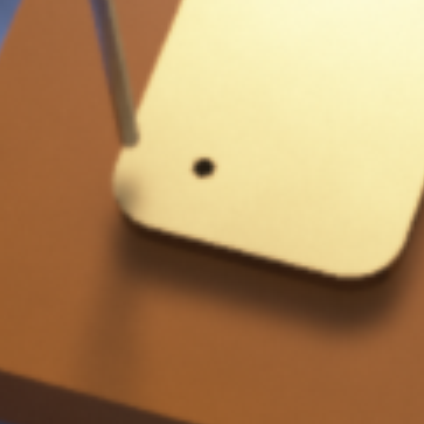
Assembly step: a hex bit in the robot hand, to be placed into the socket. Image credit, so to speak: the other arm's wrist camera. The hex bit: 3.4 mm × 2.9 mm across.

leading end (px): (130, 141)
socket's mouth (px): (203, 167)
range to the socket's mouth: 35.0 cm
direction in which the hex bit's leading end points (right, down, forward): [0.07, 0.40, 0.91]
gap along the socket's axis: 4.0 mm
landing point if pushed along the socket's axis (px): (132, 154)
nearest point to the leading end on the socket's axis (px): (202, 154)
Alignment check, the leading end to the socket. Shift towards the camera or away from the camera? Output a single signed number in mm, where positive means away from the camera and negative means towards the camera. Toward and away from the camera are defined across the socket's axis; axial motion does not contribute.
-4.8
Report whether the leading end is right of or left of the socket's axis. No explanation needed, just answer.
left
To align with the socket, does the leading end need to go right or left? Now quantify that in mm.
right, 10.8 mm
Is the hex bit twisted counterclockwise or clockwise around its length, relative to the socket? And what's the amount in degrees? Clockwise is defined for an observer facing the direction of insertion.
Hard to tell from this view: somewhere between 22 deg clockwise and 23 deg counterclockwise. I'd look again from closer, or from another side.
